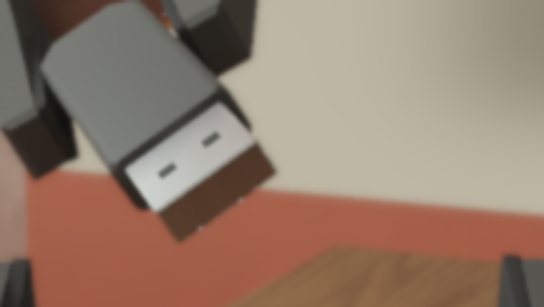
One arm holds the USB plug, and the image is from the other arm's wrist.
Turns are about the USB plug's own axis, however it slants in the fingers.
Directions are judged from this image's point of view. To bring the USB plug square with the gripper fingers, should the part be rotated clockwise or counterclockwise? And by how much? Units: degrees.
3 degrees clockwise
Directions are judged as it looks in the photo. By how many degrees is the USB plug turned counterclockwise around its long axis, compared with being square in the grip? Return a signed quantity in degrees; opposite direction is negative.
+3
